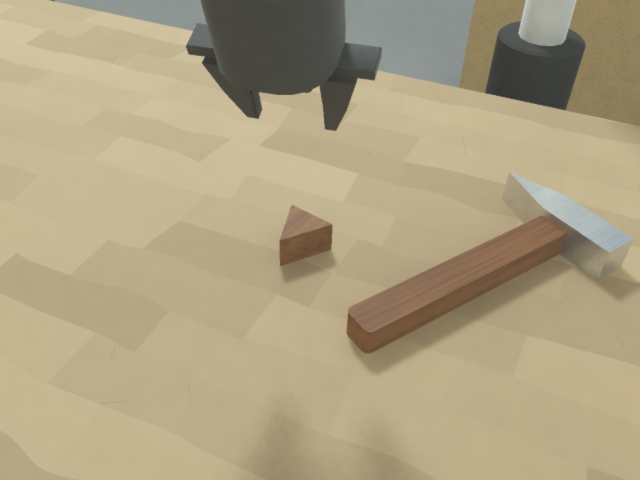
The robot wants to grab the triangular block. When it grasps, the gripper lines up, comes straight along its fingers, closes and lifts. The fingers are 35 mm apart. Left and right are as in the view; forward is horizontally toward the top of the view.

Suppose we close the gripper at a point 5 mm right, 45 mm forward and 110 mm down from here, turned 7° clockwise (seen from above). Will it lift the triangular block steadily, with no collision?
No.
